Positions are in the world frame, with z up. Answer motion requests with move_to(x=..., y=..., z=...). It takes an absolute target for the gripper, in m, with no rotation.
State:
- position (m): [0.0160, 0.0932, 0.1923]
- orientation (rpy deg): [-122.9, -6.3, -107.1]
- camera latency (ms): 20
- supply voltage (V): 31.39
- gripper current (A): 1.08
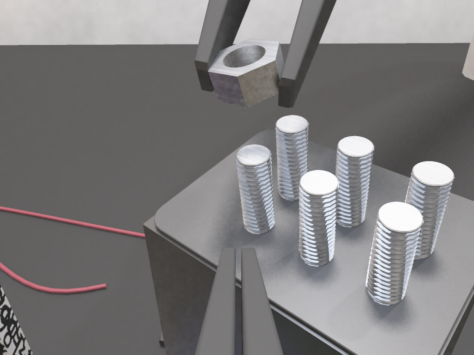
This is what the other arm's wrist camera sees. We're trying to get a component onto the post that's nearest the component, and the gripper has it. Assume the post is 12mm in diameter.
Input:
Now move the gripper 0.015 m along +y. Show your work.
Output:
Now at [0.0160, 0.0932, 0.1923]
Move by [0.0000, 0.0150, 0.0000]
x: 0.0160 + 0.0000 = 0.0160
y: 0.0932 + 0.0150 = 0.1082
z: 0.1923 + 0.0000 = 0.1923
=> move_to(x=0.0160, y=0.1082, z=0.1923)
